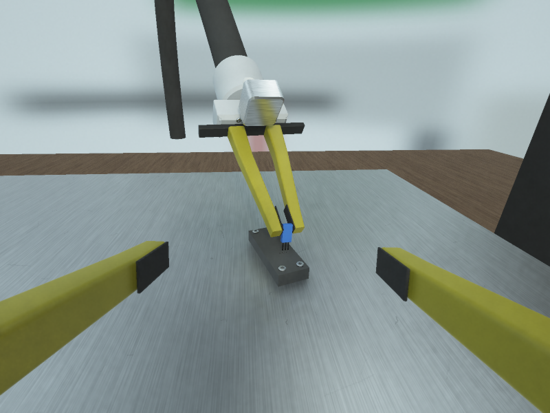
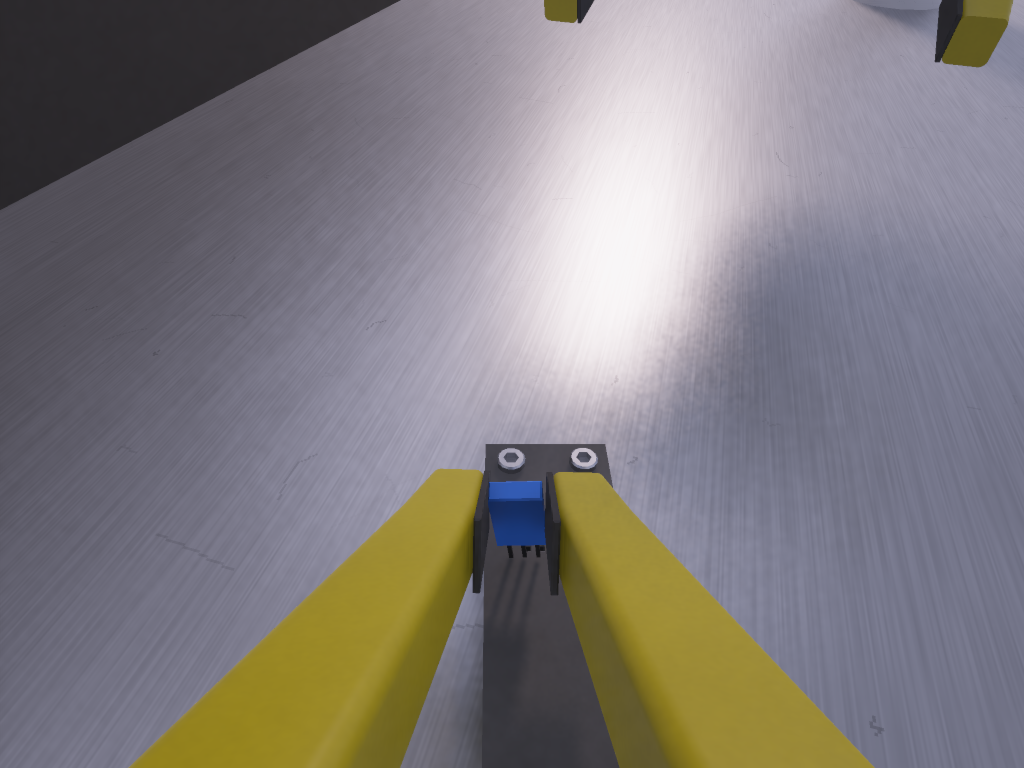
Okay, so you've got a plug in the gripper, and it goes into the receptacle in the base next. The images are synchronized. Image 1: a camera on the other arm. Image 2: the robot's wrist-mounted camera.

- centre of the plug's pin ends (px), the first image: (285, 250)
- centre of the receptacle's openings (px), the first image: (282, 252)
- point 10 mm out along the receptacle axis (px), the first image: (283, 242)
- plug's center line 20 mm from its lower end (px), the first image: (287, 228)
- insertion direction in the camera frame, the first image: [-0.01, 0.91, 0.41]
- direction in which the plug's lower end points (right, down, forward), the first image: [-0.06, 0.97, 0.25]
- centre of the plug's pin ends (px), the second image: (524, 555)
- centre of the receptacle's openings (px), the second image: (541, 548)
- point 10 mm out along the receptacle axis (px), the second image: (544, 516)
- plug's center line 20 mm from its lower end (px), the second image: (516, 501)
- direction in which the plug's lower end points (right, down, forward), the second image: [0.08, 0.64, 0.76]
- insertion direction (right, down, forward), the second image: [-0.02, 0.74, 0.67]
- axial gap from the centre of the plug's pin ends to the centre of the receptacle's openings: 0.5 mm
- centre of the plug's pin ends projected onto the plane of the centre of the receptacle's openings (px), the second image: (524, 557)
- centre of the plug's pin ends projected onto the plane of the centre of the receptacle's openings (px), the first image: (285, 250)
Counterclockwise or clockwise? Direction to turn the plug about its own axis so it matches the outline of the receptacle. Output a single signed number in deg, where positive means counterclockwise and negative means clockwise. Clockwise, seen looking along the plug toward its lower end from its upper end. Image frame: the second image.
3
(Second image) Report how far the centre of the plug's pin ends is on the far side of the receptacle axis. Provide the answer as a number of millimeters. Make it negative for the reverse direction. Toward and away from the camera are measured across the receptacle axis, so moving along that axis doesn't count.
-2.3
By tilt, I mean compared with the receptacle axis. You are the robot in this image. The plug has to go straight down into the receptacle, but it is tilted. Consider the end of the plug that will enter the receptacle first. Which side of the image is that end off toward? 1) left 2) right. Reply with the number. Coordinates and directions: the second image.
2
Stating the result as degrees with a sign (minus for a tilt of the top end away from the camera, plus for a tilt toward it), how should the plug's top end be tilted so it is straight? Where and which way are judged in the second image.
-8°
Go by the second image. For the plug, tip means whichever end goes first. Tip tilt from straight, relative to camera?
8° away from the camera.
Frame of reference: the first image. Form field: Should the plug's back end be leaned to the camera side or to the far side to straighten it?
The back end should be leaned 10° to the camera side.
